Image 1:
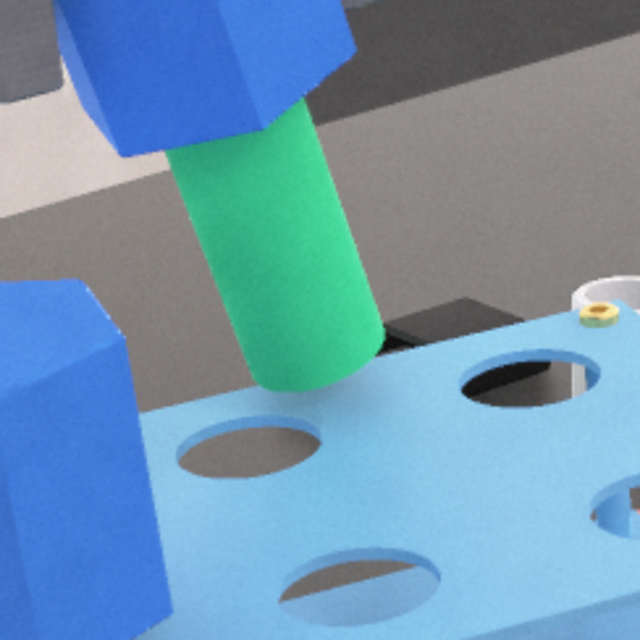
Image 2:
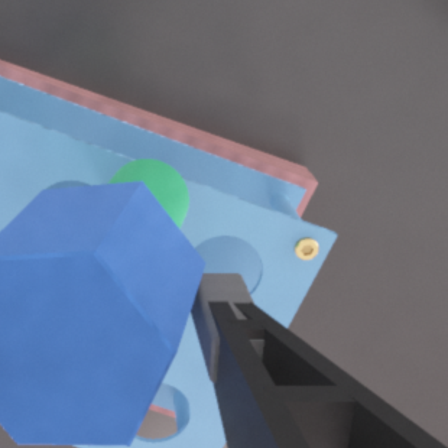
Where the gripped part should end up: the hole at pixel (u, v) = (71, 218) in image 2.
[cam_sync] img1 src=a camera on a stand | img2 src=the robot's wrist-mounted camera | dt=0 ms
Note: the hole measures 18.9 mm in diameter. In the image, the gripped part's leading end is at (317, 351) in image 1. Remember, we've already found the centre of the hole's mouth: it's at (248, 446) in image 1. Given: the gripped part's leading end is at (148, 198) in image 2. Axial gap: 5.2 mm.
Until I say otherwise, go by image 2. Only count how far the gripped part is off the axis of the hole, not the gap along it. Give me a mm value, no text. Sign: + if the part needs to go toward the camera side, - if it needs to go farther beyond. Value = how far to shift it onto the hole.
-7.0
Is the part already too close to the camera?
Yes
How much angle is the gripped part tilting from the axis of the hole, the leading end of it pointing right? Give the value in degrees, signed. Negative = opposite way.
13
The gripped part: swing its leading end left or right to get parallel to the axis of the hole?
left
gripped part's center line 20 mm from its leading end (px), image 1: (269, 220)
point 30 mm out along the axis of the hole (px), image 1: (214, 222)
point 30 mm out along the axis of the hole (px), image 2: (64, 271)
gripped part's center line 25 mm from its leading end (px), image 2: (123, 238)
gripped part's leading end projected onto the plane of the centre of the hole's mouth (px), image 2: (147, 191)
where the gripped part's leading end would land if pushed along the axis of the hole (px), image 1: (322, 387)
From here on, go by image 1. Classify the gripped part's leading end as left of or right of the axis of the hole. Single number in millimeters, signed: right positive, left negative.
10.6
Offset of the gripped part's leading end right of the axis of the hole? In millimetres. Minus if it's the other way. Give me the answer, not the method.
10.6
